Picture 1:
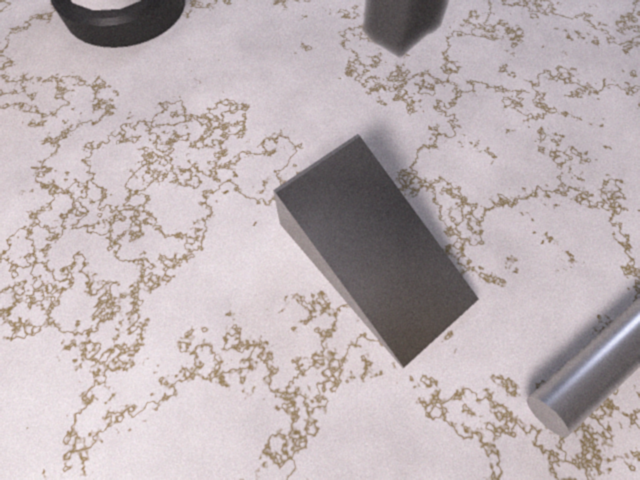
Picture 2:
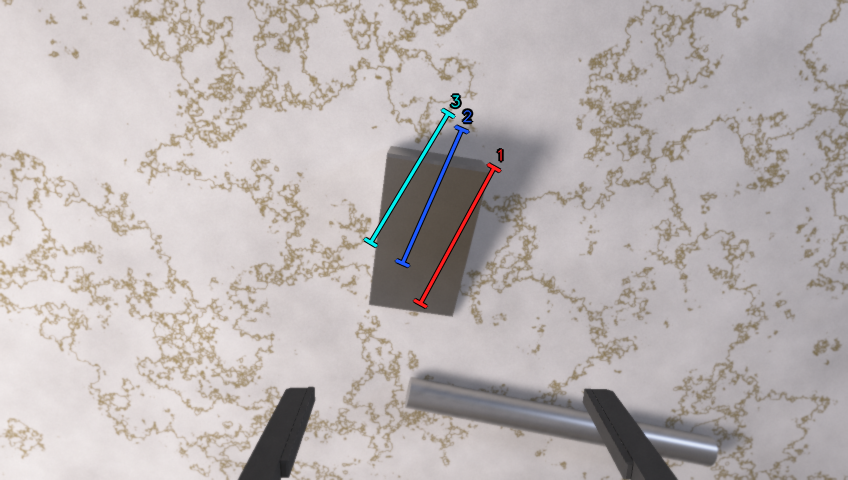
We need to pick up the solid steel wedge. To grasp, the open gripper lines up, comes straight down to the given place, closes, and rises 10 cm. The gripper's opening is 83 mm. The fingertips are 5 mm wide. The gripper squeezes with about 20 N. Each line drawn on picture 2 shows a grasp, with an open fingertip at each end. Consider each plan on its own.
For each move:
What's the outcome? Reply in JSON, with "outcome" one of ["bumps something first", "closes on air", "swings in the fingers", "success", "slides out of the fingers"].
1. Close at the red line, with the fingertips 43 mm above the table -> {"outcome": "closes on air"}
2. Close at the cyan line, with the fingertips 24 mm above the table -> {"outcome": "slides out of the fingers"}
